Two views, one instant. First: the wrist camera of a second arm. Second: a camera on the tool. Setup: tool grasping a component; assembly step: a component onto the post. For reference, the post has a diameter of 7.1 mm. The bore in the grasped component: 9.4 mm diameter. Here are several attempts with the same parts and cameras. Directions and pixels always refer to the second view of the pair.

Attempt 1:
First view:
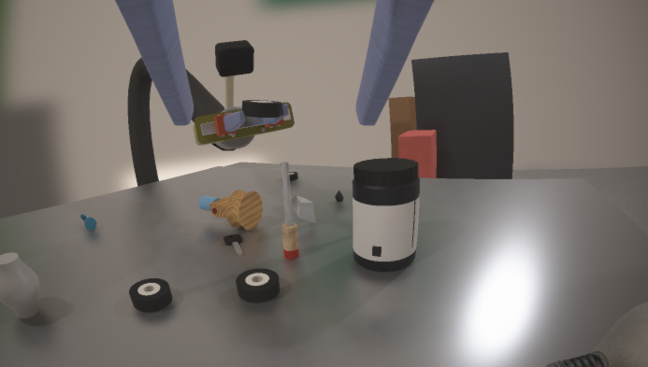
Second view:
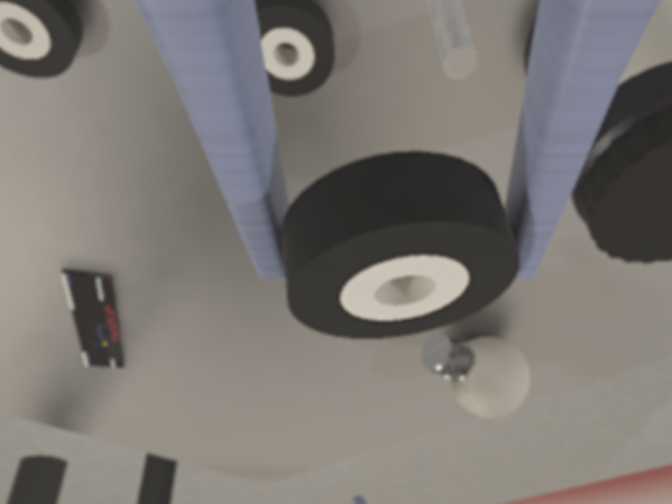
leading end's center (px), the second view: (391, 224)
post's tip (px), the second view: (459, 63)
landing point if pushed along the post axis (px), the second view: (376, 65)

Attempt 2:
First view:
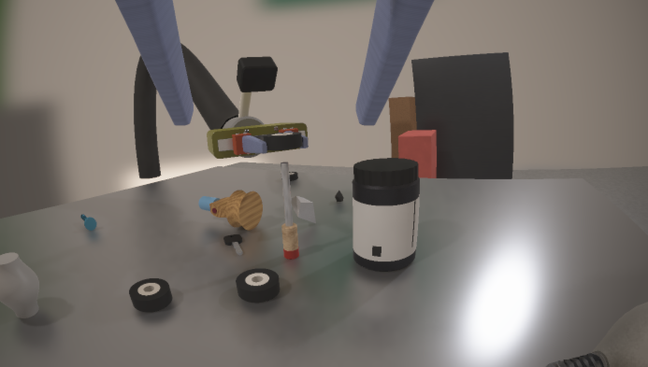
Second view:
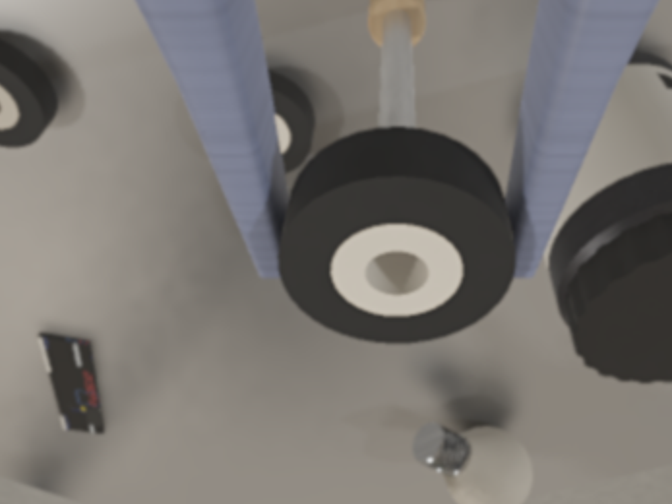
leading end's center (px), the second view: (396, 219)
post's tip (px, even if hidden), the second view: (397, 166)
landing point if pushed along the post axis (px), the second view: (396, 168)

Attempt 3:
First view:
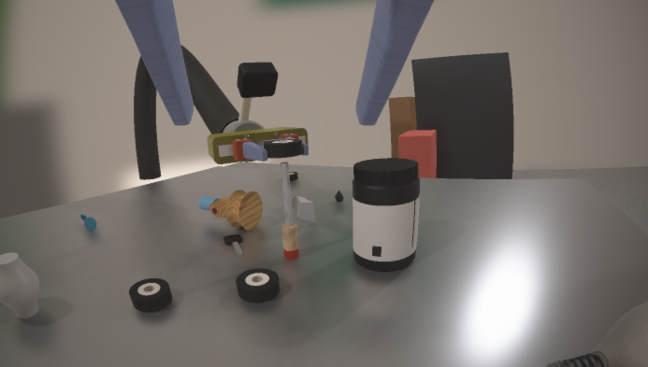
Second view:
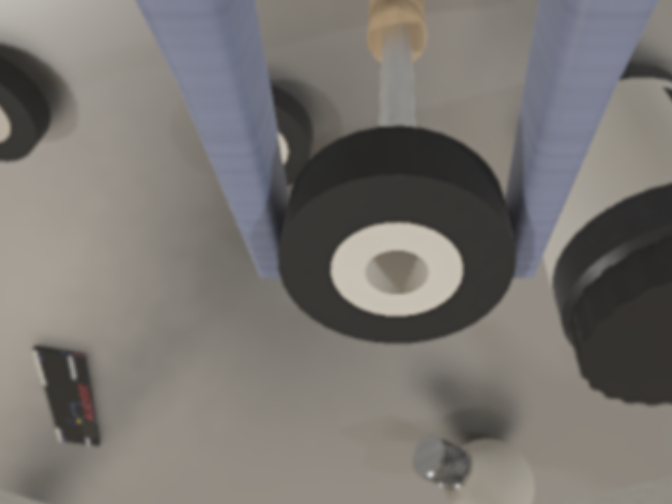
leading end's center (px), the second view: (396, 219)
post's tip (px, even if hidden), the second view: (396, 192)
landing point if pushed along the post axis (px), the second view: (396, 192)

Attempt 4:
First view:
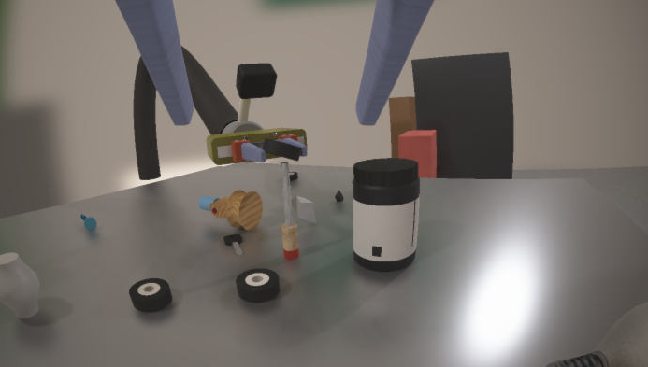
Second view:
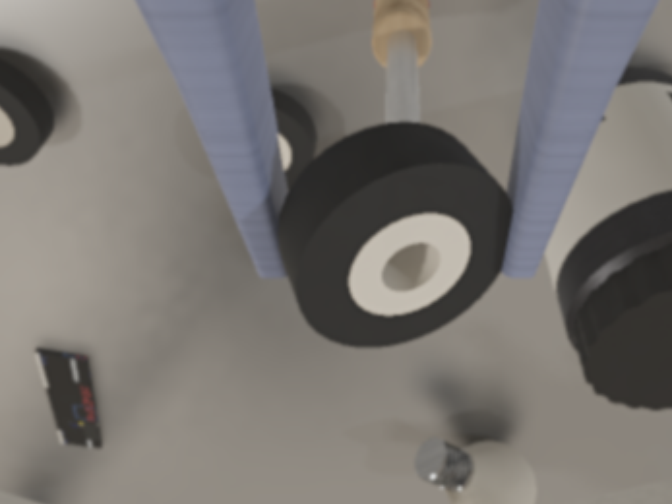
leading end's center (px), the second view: (382, 219)
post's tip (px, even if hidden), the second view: (403, 200)
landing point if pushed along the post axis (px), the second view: (383, 195)

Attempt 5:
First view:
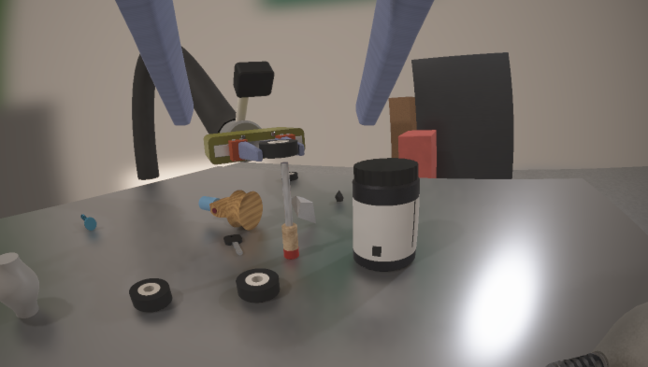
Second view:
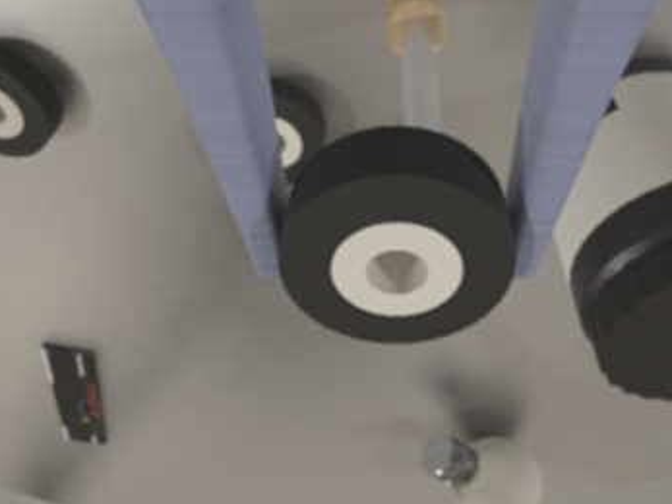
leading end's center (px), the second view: (396, 219)
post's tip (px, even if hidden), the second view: (425, 182)
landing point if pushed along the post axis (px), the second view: (396, 190)
